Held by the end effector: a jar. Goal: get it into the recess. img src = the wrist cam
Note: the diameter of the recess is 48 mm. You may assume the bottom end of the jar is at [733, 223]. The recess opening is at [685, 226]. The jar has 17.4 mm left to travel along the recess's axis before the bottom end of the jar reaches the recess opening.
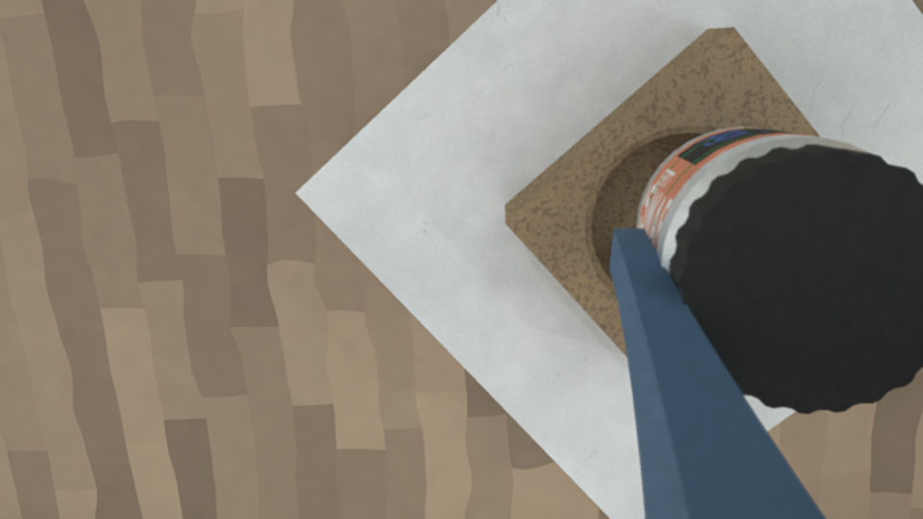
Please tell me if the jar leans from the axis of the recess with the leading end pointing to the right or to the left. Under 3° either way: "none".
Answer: Right
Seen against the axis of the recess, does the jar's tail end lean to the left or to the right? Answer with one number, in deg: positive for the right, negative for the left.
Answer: -5
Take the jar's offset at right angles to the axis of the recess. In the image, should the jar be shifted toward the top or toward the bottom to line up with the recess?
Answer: Toward the bottom
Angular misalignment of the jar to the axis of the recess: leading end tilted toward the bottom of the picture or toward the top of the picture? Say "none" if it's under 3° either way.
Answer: Down
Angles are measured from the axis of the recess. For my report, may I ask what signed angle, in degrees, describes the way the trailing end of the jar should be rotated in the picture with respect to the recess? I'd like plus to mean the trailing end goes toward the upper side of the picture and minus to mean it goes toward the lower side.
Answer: -4°
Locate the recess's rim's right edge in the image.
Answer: [778, 227]
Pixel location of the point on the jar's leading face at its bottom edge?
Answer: [726, 307]
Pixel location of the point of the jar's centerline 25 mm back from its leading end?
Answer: [760, 243]
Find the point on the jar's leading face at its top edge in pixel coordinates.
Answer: [741, 135]
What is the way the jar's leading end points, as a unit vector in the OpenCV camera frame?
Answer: [0.13, -0.21, 0.97]
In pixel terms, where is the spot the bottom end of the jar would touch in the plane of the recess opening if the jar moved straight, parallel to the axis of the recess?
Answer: [713, 208]
